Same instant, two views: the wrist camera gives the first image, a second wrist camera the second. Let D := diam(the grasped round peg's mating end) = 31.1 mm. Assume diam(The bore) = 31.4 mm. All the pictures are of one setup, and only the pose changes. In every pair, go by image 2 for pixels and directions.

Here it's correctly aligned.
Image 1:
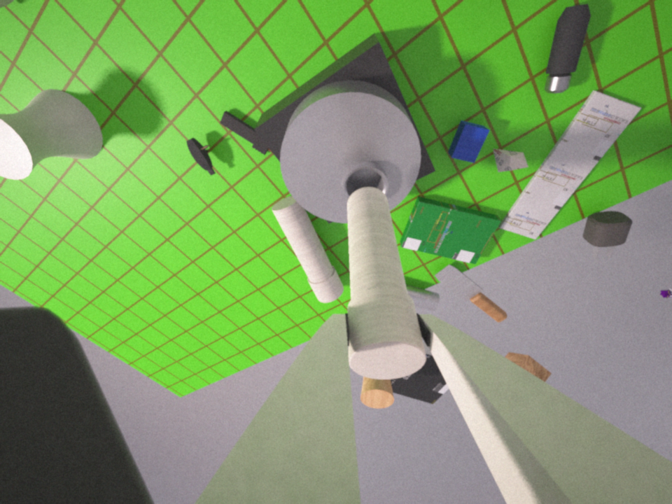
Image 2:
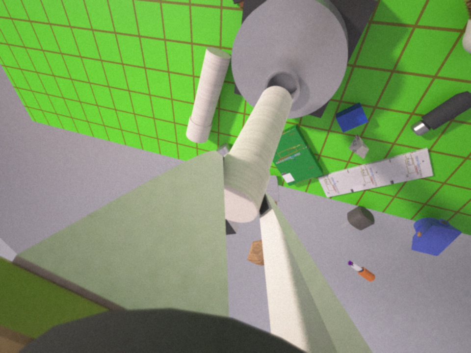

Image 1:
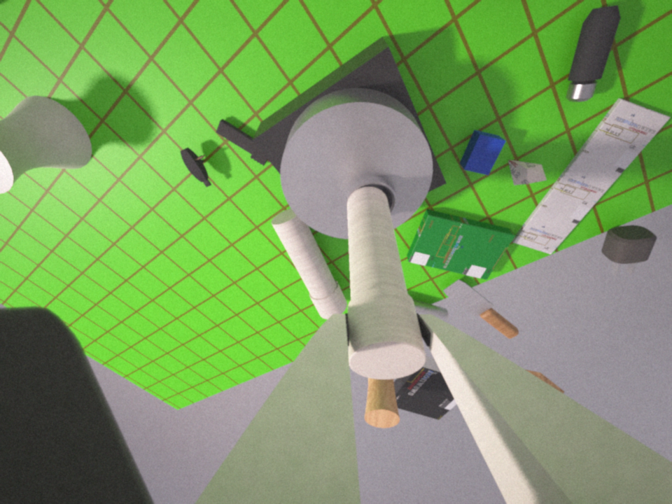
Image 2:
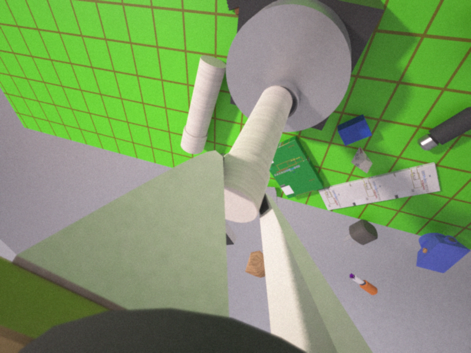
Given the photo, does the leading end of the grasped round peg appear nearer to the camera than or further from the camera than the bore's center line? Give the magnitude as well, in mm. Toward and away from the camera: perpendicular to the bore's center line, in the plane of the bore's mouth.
nearer, 1 mm
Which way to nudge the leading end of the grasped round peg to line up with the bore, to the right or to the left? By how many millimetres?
right, 4 mm
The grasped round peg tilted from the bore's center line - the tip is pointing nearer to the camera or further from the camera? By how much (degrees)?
0°
